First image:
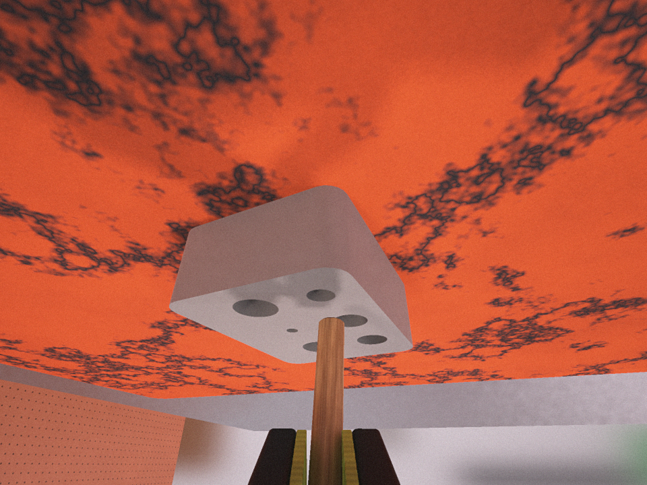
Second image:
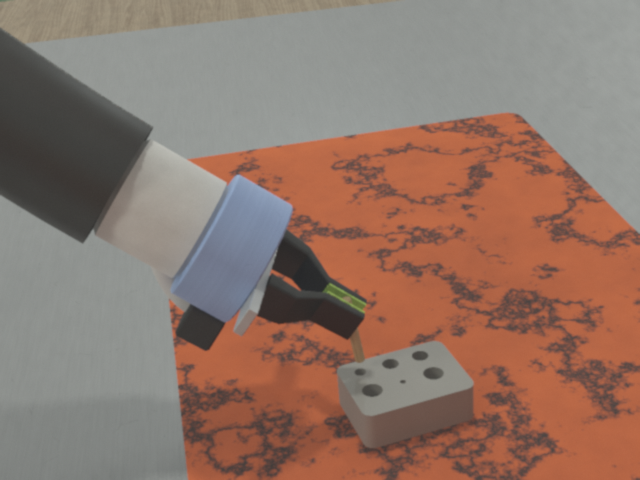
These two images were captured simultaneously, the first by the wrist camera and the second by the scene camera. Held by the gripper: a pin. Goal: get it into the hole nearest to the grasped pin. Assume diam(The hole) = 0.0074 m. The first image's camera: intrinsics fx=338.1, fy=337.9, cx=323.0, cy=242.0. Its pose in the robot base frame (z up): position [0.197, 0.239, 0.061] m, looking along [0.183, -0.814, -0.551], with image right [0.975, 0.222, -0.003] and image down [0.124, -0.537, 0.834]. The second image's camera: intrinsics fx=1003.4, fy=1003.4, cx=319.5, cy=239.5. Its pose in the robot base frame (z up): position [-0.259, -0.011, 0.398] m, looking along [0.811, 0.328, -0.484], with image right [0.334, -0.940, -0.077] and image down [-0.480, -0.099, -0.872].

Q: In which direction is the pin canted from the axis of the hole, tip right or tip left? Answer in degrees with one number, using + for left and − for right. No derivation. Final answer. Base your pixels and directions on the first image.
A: -3
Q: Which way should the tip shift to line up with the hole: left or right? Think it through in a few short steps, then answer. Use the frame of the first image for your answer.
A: Tip at [331, 322], hole at [320, 295]
Gap along the axis ≈ 7.1 mm
Pushed straight in, it lands at [331, 295]
Its miss has a component of 10.5 px right
Scale that way ≈ 3.9 px/mm
Offset = 10.5 / 3.9 = 2.7 mm
=> Left
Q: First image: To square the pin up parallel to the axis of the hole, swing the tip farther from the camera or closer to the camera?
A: Closer
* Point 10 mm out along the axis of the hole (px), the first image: [320, 334]
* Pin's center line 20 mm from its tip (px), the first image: [328, 410]
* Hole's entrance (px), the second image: [360, 372]
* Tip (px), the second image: [360, 360]
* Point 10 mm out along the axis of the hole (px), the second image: [359, 358]
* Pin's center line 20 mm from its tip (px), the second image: [354, 334]
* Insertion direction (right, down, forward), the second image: [0.08, 0.87, 0.48]
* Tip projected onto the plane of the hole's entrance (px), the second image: [360, 369]
